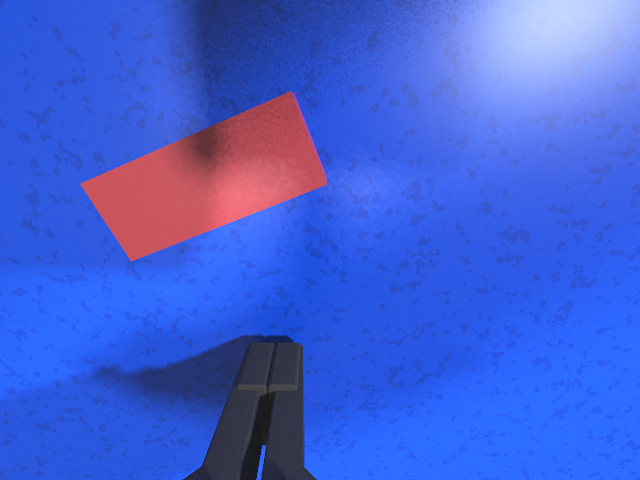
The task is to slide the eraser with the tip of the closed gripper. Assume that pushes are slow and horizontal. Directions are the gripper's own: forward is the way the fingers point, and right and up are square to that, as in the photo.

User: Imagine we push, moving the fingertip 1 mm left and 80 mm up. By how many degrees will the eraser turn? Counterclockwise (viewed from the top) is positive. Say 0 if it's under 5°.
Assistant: 49

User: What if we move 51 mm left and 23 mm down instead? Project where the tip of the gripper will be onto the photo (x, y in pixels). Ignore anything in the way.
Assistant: (135, 420)

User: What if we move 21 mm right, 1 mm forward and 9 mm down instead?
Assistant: (337, 389)
